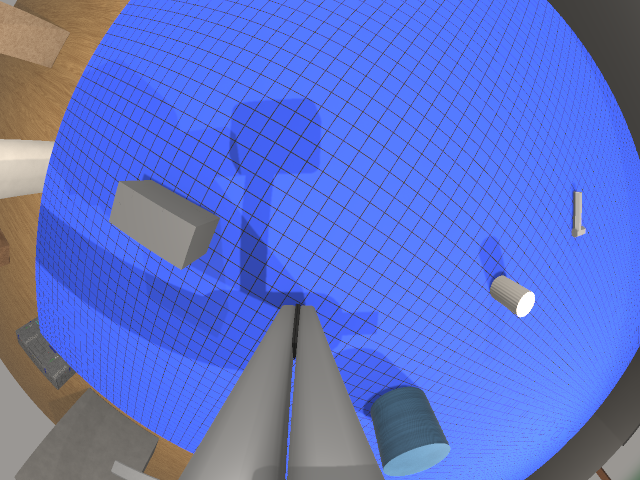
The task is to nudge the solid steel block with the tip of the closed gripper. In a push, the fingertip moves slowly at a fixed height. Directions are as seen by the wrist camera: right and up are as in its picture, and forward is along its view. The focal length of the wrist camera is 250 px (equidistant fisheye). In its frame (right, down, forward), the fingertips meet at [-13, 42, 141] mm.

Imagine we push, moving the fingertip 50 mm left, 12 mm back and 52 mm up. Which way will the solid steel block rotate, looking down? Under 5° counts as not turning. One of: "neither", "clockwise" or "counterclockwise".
counterclockwise

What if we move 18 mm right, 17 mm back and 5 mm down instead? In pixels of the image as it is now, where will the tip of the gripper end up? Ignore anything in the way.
[330, 331]
